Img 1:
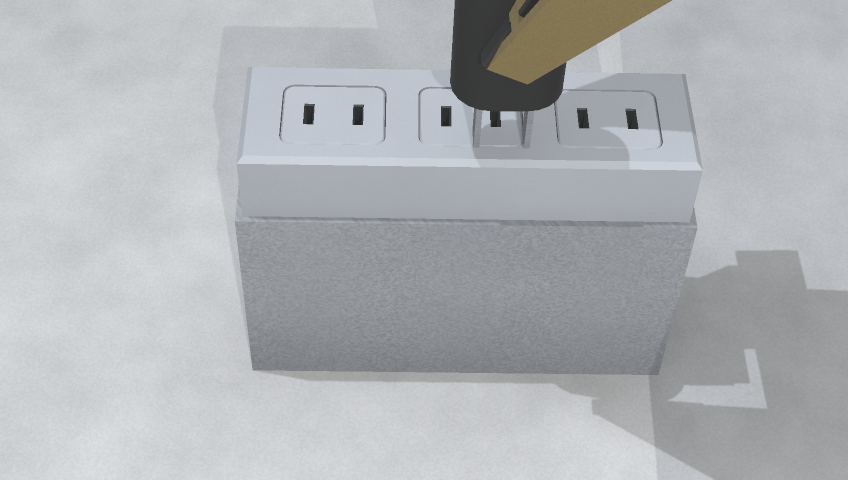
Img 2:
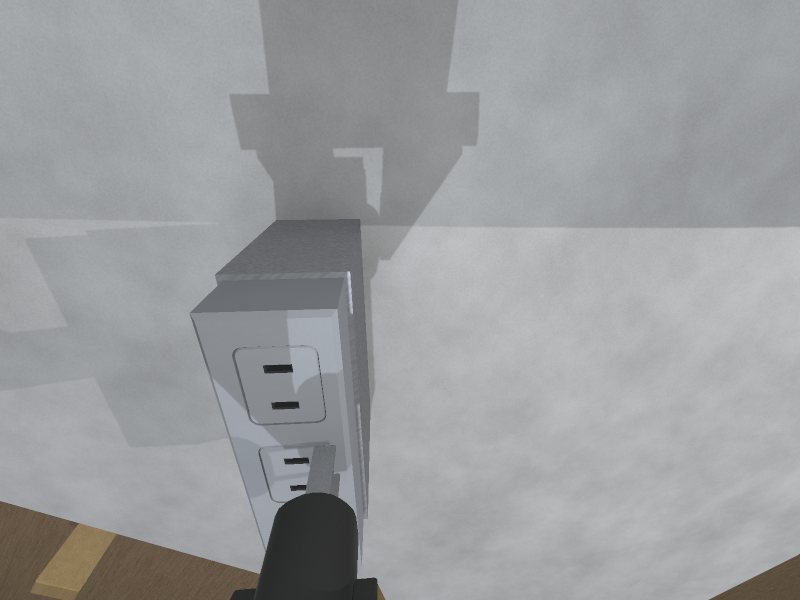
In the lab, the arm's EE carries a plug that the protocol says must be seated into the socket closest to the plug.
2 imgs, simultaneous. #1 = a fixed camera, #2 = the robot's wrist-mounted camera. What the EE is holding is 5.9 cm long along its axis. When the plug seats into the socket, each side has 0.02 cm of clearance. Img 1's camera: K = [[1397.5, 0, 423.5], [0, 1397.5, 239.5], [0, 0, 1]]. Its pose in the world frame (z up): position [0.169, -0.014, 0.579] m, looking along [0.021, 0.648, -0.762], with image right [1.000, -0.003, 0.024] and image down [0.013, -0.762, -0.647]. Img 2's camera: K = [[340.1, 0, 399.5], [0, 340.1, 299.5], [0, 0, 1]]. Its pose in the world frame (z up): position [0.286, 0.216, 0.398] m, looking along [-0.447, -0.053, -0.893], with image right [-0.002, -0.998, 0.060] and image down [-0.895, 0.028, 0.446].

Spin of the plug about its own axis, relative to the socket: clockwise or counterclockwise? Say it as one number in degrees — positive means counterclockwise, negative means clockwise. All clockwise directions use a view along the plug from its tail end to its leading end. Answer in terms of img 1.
1
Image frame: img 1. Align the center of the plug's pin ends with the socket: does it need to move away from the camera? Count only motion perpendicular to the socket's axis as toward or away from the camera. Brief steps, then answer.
Img 1: leading end at [500, 140], socket at [470, 116]
Img 2: leading end at [327, 461], socket at [299, 474]
Let g be the gap along the axis, d the offset away from img 1's camera, and s the offset to the right in img 1
s ≈ 8.1 mm
In img 1 it looks -5.5 mm out along the axis: 0.71 g + 0.7 d - 0.01 s = -5.5
In img 2 it looks 7.4 mm across the axis (right is positive): -0.98 d - 0.19 s = 7.4
Solving: g = 1.4 mm, d = -9.1 mm
Final answer: Yes
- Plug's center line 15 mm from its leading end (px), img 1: [505, 97]
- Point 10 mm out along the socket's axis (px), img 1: [472, 88]
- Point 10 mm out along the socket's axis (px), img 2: [292, 505]
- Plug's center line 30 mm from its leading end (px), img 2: [311, 575]
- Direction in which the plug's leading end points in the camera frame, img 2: [-0.07, -0.44, 0.89]
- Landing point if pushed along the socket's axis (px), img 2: [328, 457]
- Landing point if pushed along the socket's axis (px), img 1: [500, 143]
